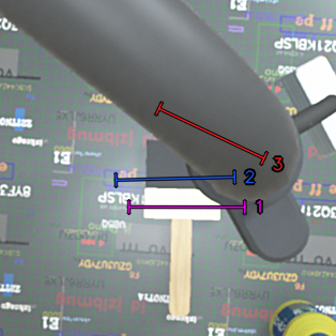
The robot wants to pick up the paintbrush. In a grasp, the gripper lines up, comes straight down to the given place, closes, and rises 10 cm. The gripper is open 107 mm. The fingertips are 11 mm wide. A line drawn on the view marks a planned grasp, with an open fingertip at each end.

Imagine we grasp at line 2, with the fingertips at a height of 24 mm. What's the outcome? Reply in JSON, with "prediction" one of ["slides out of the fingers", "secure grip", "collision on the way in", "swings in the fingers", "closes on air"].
{"prediction": "closes on air"}
